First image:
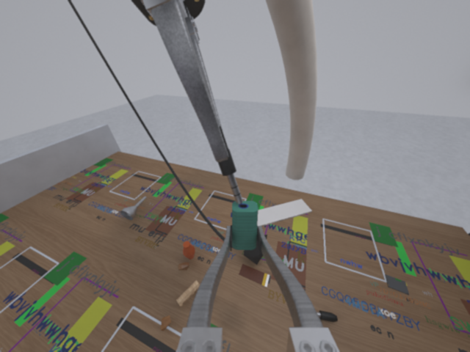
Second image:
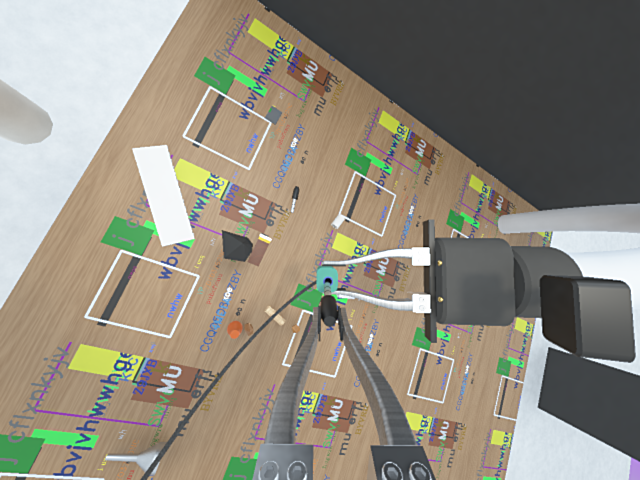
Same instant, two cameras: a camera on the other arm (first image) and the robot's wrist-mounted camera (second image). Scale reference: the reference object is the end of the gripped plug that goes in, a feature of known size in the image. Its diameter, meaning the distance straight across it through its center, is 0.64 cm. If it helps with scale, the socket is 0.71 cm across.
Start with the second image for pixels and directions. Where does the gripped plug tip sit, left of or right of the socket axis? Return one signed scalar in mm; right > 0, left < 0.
-1.2
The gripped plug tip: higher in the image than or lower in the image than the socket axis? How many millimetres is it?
3.0 mm lower
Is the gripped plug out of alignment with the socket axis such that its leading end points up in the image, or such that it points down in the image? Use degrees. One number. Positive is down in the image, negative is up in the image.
-18
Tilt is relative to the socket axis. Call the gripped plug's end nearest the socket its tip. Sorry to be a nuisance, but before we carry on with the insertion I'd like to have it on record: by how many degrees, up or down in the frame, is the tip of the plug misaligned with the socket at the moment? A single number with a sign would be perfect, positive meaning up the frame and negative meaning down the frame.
+18°
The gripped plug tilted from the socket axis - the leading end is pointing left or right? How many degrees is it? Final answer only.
1° right
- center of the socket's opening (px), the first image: (243, 206)
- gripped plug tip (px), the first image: (240, 203)
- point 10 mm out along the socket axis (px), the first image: (243, 196)
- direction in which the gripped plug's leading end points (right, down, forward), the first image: [0.31, 0.90, 0.30]
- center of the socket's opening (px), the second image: (328, 281)
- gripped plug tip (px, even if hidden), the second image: (327, 285)
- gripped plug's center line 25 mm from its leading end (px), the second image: (328, 298)
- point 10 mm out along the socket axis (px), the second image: (328, 282)
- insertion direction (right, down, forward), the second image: [-0.02, 0.07, 1.00]
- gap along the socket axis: 2.4 mm
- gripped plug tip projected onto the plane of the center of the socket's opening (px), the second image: (326, 284)
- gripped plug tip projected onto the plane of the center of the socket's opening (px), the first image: (240, 205)
